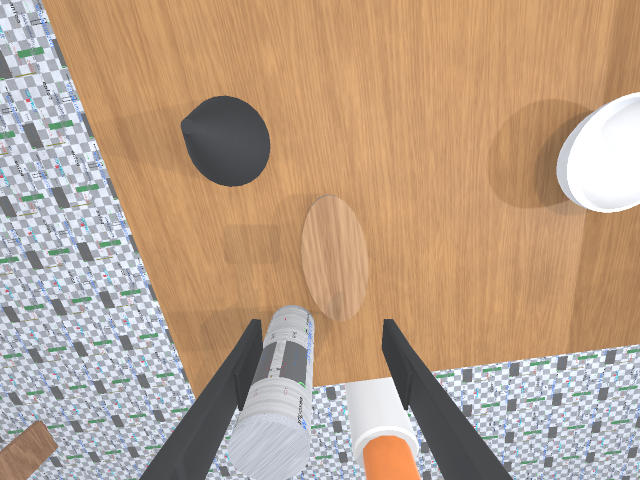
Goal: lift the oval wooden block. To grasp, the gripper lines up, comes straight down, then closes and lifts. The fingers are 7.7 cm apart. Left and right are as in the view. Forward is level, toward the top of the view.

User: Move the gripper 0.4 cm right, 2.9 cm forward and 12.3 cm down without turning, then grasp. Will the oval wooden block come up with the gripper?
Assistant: No.

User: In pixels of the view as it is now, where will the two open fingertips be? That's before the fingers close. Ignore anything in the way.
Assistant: (291, 241) and (358, 240)

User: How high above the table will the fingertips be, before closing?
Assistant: -0.8 cm
